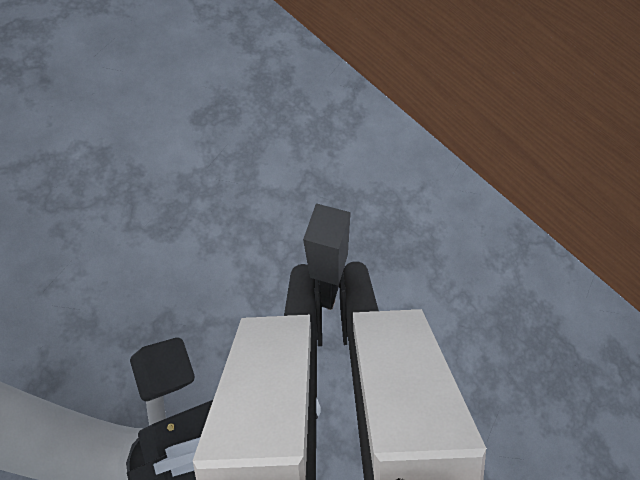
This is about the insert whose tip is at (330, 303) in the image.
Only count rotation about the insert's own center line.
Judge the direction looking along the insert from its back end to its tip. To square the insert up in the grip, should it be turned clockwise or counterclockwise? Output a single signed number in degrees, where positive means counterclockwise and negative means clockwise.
20

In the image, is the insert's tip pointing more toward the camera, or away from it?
away

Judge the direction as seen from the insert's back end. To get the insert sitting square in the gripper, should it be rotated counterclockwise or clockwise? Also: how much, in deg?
20° counterclockwise
